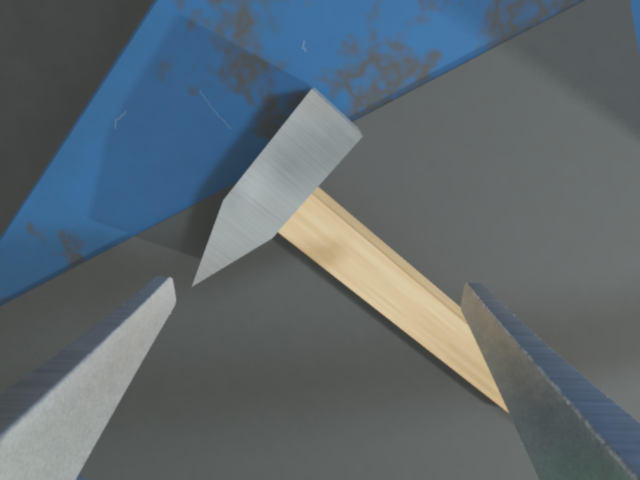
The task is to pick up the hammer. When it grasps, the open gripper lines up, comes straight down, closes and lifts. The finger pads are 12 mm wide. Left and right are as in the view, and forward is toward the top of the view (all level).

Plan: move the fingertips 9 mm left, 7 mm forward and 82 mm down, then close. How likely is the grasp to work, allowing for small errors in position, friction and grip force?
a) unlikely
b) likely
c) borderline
c

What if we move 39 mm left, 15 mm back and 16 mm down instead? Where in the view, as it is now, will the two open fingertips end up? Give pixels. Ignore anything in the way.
(105, 298) and (354, 304)

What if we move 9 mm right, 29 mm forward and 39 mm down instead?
(219, 188) and (465, 191)

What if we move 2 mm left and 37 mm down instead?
(200, 248) and (431, 252)

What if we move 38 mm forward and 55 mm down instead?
(206, 160) and (436, 163)

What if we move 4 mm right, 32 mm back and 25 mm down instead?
(214, 320) and (444, 325)

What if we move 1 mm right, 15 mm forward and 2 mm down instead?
(172, 250) and (468, 255)

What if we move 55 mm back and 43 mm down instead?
(220, 335) and (421, 340)

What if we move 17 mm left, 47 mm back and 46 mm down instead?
(189, 320) and (389, 325)
